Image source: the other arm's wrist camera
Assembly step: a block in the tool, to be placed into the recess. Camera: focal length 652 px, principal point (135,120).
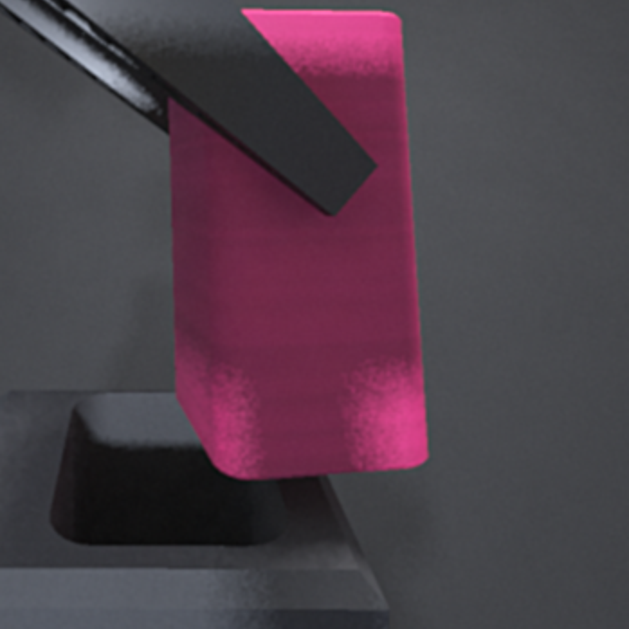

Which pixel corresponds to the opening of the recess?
(164,454)
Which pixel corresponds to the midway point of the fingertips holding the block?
(308,190)
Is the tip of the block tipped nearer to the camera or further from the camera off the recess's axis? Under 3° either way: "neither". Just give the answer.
Nearer
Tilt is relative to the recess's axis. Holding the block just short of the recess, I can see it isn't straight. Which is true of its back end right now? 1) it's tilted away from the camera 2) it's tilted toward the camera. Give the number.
1
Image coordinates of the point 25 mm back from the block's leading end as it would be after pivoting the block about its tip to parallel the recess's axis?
(287,246)
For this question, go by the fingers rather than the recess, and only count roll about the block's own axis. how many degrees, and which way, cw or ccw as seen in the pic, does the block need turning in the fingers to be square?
8° cw
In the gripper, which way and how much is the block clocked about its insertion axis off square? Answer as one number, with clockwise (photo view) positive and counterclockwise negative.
-8°
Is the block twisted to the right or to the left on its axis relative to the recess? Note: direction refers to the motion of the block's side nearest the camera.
Right
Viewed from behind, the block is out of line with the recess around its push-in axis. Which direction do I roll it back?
Clockwise
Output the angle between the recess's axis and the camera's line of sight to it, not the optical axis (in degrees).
59
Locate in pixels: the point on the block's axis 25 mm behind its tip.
(277,241)
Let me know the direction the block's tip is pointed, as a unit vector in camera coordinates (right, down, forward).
[0.02, 0.99, -0.10]
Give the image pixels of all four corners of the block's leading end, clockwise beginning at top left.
(174,393), (325,384), (437,466), (226,482)
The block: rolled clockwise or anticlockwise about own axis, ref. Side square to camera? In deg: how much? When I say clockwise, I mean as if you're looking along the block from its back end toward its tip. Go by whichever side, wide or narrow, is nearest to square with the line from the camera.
19° anticlockwise
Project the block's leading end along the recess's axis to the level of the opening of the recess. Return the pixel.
(285,451)
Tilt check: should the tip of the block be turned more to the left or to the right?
left
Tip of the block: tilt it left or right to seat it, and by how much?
Left by 2°
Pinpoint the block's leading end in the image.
(285,423)
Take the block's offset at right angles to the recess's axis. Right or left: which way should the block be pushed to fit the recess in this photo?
It should be pushed to the left.
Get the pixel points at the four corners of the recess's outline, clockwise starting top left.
(75,393), (247,393), (298,546), (42,545)
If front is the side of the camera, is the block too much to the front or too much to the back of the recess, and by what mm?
Too much to the back, 2.9 mm.
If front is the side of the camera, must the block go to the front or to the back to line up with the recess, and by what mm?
To the front, 2.9 mm.
